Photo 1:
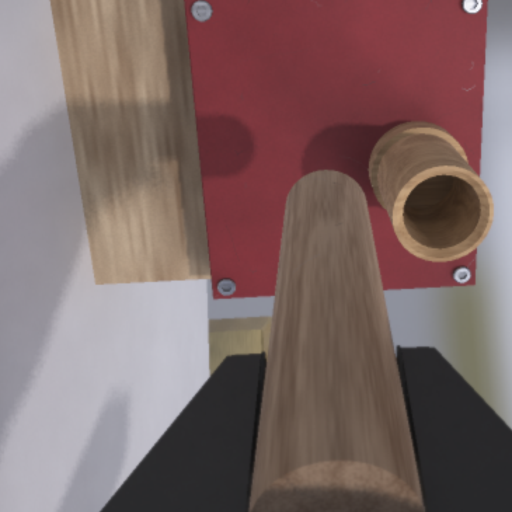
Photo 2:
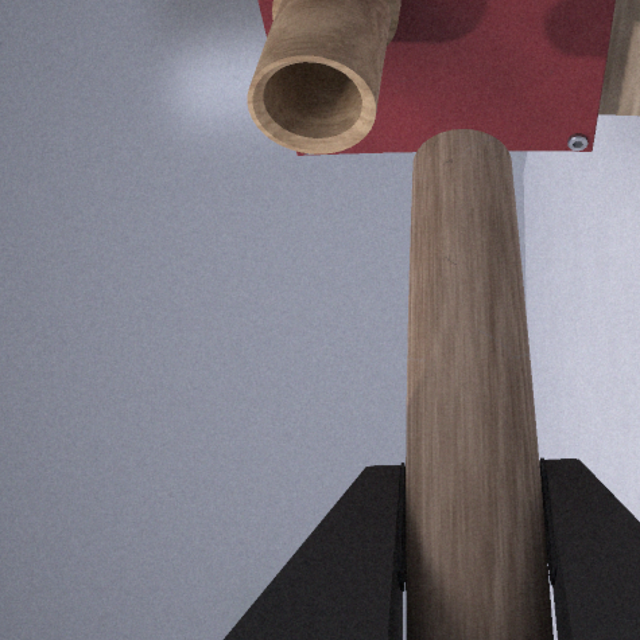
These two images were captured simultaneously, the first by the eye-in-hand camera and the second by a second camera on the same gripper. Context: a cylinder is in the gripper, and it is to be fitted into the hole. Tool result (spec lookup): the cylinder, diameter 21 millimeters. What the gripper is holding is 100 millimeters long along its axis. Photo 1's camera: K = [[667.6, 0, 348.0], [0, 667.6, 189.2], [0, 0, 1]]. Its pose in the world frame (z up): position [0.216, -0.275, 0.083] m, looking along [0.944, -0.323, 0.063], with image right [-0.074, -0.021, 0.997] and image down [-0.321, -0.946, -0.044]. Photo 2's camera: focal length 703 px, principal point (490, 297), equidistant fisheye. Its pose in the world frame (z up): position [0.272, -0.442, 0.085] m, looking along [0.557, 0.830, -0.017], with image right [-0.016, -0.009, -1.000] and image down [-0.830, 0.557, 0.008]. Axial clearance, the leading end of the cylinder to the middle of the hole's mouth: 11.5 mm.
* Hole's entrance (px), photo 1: (443, 215)
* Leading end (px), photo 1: (326, 208)
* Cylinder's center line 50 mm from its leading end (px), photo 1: (329, 309)
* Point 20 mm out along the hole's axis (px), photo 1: (459, 243)
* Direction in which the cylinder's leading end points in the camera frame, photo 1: [-0.04, -0.35, 0.94]
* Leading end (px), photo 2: (462, 166)
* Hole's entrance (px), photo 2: (311, 107)
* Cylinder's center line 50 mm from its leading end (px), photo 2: (469, 374)
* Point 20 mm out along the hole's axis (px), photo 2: (295, 173)
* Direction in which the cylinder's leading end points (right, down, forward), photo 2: [-0.05, -0.81, 0.58]
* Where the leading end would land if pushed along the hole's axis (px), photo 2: (462, 129)
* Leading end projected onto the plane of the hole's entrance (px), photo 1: (324, 193)

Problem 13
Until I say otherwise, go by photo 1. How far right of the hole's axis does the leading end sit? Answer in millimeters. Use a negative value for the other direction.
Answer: -28.9

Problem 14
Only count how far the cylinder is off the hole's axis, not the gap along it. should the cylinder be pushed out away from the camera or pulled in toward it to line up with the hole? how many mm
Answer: pushed out away from the camera, 17.9 mm

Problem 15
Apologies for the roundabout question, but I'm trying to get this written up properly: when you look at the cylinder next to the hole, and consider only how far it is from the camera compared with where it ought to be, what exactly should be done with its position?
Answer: Move it farther from the camera

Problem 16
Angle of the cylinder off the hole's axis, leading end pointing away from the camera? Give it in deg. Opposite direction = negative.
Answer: -1

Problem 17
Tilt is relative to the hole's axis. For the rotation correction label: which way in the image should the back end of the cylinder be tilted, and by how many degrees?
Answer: Right, 2°

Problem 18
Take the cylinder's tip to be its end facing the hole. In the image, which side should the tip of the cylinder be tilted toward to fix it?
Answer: Left

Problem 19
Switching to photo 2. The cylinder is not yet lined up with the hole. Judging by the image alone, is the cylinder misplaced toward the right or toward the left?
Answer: Toward the right

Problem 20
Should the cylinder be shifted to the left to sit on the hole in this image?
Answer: Yes

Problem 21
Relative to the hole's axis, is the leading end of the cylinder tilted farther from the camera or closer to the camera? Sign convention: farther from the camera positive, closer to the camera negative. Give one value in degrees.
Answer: 2

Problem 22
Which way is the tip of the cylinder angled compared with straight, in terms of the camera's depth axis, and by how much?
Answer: Away from the camera, 2°
